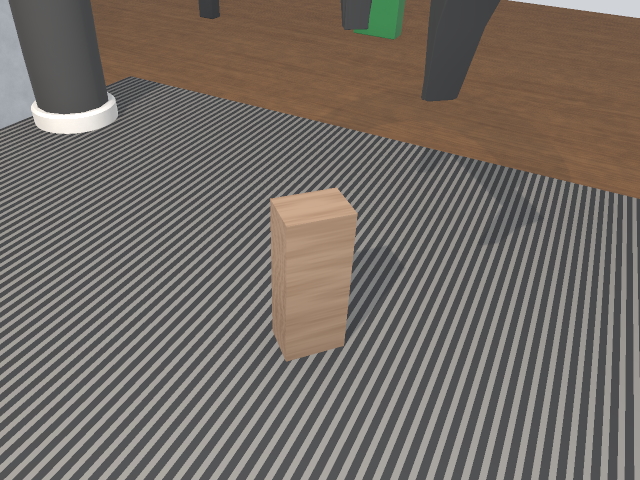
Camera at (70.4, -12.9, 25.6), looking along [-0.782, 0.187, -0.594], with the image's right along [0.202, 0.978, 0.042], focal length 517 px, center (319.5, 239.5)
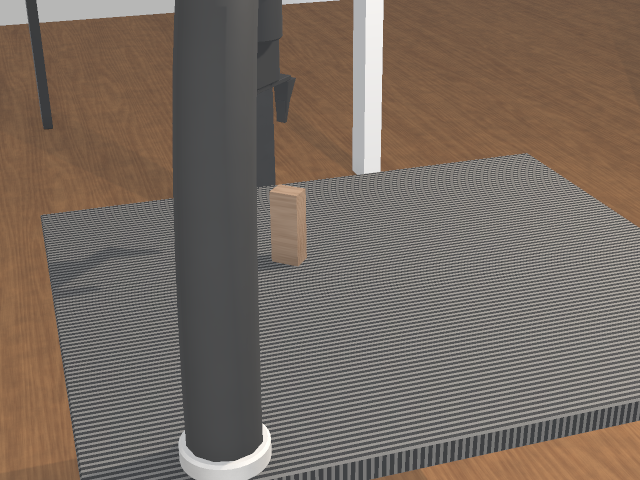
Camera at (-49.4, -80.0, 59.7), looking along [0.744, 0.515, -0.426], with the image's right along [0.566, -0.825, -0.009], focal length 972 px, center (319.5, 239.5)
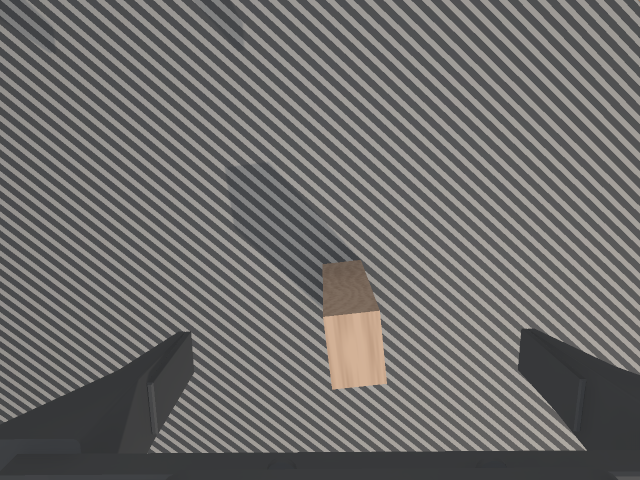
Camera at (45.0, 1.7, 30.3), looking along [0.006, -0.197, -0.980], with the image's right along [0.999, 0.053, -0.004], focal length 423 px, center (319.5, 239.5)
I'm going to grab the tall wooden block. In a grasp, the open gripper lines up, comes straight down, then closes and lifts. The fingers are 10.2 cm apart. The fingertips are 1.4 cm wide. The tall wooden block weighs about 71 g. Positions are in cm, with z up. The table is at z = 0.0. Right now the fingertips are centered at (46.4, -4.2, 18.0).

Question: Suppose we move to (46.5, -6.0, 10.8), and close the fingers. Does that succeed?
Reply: No

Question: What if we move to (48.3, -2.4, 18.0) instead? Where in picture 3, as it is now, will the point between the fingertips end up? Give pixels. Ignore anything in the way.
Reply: (421, 298)

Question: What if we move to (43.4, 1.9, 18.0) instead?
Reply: (264, 145)

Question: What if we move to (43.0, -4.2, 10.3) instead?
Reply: (273, 276)

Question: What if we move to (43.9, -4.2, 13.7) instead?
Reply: (285, 299)
